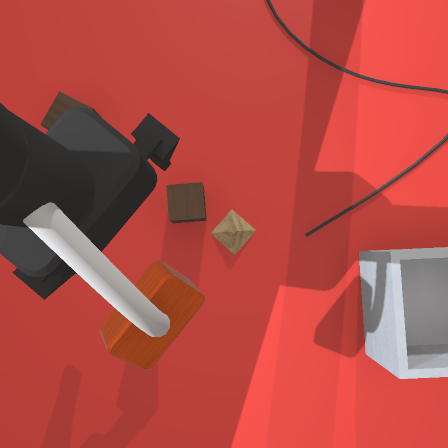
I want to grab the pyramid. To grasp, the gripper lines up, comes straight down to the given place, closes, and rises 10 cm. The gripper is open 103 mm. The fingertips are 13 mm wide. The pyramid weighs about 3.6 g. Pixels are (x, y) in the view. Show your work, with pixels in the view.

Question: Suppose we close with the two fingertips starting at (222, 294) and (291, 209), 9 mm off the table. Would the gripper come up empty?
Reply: Way in: clear.
Between the pads: nothing. They close 14 mm to the side of it.
Answer: Yes
